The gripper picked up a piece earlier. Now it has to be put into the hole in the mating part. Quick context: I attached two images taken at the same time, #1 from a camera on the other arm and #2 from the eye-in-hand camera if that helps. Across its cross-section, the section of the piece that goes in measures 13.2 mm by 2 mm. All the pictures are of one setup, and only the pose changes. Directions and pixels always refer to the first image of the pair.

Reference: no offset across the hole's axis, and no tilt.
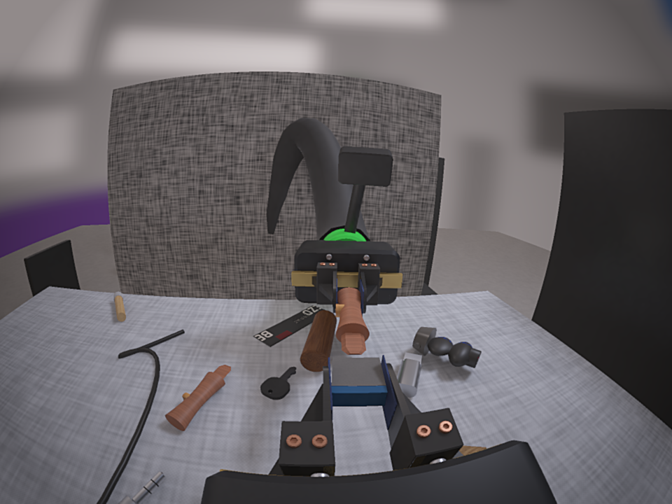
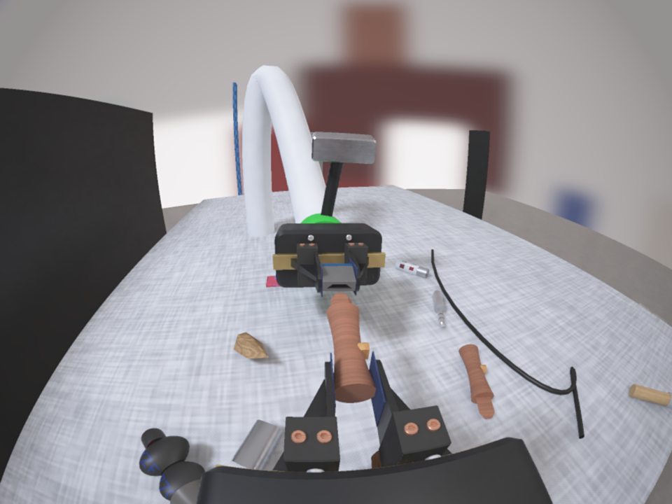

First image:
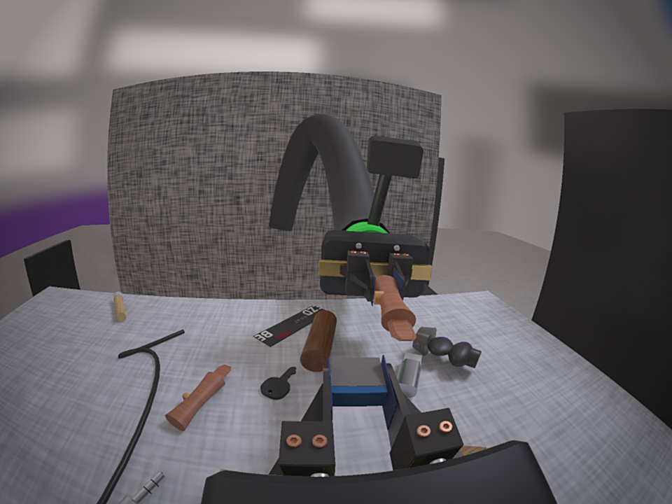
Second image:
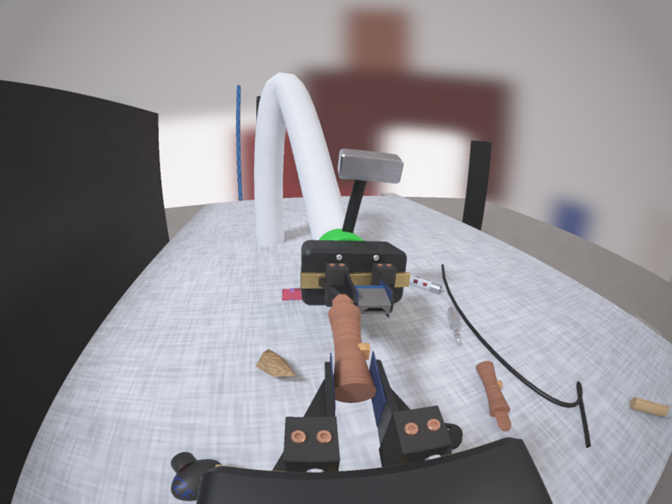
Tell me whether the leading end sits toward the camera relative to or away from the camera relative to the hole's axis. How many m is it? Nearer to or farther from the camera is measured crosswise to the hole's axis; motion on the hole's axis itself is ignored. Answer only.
Toward, 0.005 m

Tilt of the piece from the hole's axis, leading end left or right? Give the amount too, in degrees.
Left, 1°

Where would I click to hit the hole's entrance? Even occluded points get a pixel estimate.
(355, 363)

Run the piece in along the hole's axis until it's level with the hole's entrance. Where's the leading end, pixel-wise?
(406, 341)

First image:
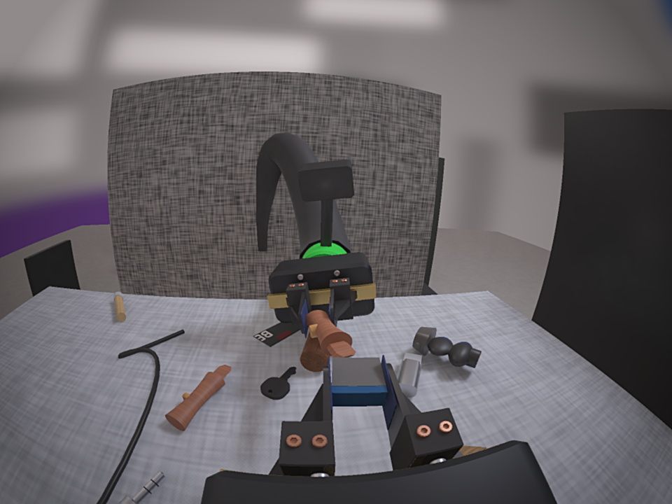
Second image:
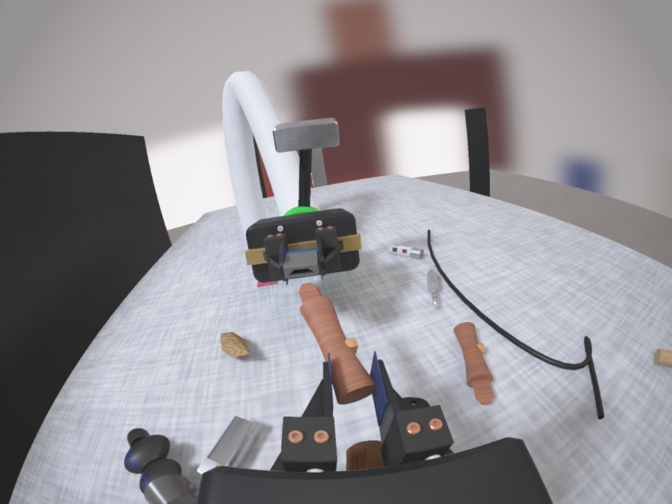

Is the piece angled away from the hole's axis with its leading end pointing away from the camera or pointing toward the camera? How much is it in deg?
Toward, 11°

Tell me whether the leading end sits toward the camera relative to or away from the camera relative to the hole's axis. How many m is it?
Away, 0.003 m

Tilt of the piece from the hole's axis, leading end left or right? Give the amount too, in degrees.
Right, 17°

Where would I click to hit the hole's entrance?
(355, 363)

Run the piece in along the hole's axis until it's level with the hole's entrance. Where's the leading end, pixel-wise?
(348, 368)
